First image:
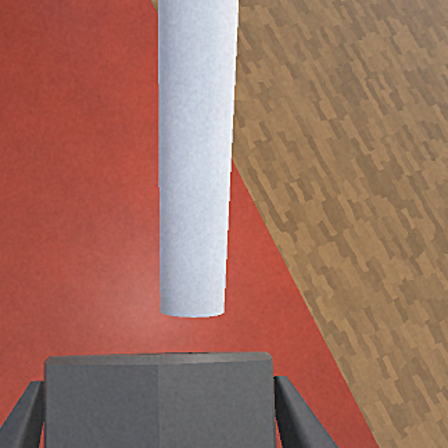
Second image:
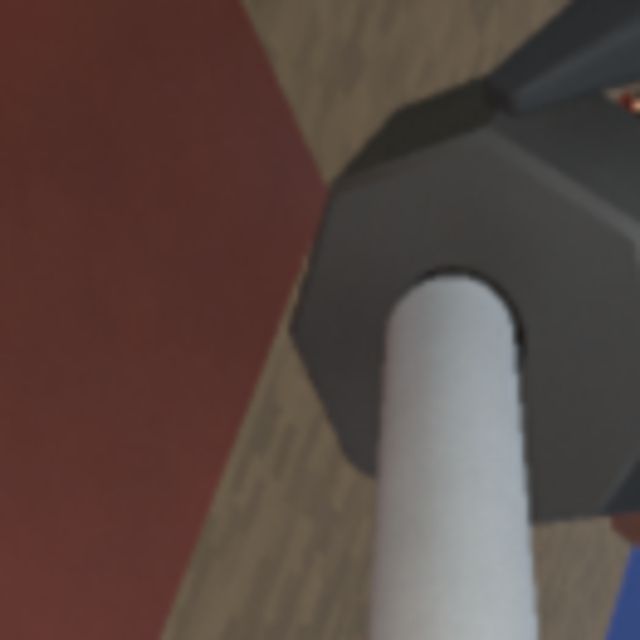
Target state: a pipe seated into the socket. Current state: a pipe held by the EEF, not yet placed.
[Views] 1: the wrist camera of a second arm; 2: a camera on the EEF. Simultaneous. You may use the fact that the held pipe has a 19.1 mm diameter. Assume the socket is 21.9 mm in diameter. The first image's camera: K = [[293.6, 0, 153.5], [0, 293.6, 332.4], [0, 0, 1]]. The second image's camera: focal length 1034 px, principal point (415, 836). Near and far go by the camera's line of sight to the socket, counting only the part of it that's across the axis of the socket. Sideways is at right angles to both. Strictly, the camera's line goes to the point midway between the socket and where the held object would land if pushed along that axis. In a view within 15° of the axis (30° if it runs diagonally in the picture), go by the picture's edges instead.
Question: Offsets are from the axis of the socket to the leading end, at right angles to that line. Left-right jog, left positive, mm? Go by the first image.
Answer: 6 mm
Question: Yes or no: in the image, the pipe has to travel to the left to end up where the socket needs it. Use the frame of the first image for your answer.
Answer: Yes
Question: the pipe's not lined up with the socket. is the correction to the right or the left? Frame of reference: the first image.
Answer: to the left
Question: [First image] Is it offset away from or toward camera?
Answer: Toward
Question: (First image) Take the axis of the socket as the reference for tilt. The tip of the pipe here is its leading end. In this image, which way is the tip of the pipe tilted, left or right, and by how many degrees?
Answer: Left, 2 degrees
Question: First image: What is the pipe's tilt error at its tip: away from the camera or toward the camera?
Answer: The tip is off by 18° away from the camera.
